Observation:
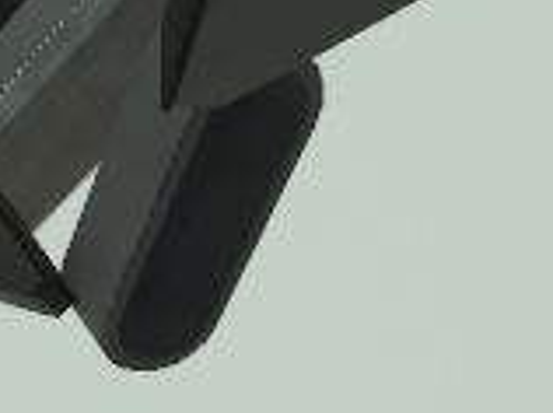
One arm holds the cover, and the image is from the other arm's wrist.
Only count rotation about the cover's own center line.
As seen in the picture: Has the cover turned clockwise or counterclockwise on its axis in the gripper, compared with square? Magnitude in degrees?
Counterclockwise, 26.9 degrees
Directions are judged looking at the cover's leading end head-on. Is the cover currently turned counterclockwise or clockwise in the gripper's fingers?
Counterclockwise
